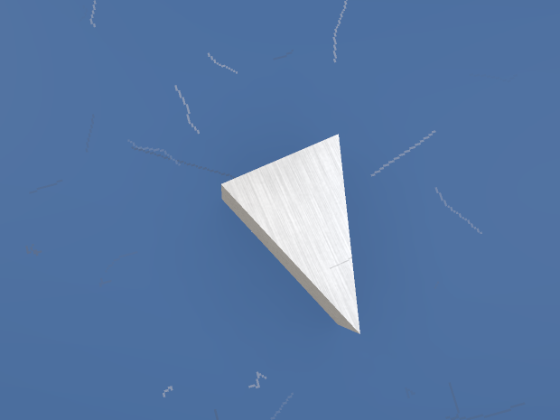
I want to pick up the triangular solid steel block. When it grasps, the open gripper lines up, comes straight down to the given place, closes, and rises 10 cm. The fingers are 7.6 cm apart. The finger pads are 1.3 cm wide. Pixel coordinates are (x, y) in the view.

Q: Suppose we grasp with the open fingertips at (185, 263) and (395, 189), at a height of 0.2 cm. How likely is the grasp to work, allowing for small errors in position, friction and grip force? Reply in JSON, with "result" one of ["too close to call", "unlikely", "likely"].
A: {"result": "likely"}
